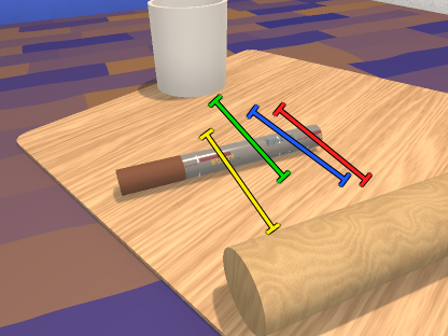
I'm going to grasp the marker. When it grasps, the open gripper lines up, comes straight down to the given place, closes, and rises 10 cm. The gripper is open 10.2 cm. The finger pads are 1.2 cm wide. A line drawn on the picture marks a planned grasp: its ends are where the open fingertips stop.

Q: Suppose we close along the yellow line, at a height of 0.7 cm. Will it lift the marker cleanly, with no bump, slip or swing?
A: Yes.
